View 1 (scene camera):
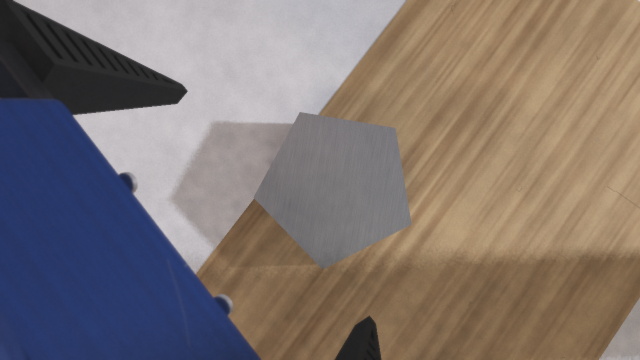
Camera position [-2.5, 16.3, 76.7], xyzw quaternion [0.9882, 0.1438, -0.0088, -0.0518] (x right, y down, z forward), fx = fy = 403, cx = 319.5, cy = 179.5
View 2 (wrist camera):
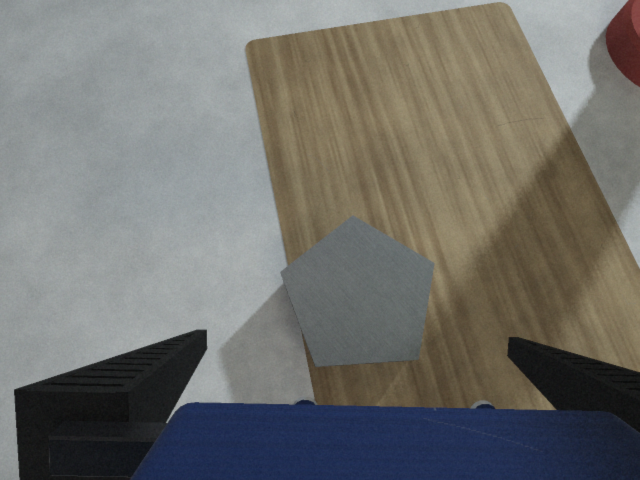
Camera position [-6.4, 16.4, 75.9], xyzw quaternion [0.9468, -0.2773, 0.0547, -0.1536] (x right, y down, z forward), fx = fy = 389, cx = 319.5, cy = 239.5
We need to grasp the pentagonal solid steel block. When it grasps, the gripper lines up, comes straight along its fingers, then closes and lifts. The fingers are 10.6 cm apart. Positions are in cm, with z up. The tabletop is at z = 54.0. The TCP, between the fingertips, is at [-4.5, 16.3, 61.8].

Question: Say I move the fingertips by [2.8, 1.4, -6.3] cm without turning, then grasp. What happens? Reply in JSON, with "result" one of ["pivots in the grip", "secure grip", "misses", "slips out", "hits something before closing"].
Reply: {"result": "secure grip"}

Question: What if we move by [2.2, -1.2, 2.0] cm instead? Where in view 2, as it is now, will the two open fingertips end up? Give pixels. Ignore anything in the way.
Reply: [274, 328] and [618, 337]

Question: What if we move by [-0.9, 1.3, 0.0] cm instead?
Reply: [168, 322] and [465, 330]

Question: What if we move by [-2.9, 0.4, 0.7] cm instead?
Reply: [116, 376] and [444, 383]

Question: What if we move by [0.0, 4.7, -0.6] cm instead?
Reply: [155, 236] and [422, 243]
